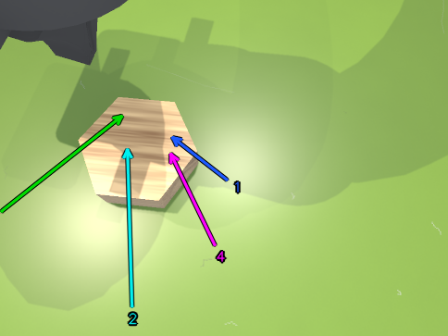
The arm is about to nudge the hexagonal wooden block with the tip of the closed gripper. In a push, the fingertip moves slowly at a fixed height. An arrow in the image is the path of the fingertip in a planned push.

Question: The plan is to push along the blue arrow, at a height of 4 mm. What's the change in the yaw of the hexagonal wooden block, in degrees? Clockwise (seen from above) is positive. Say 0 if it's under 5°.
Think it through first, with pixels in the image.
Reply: The push goes from (226, 179) to (173, 137).
In the image, it goes mostly left.
The center of mass is at (140, 152).
The push's line passes above the center of mass.
Pushing left, above the center of mass, turns it counterclockwise.
Answer: -30
